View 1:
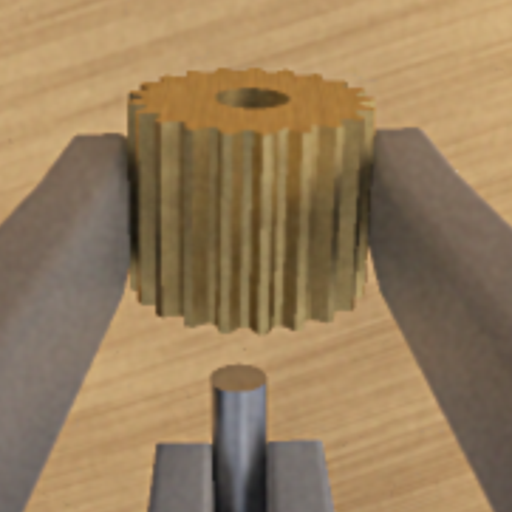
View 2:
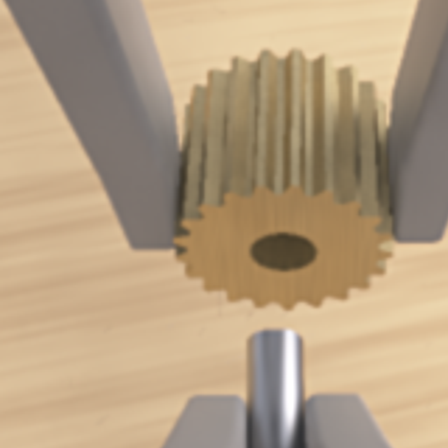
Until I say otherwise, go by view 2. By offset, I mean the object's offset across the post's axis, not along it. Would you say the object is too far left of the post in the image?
No
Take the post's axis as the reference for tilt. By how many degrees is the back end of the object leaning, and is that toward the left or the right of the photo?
2°, toward the right.
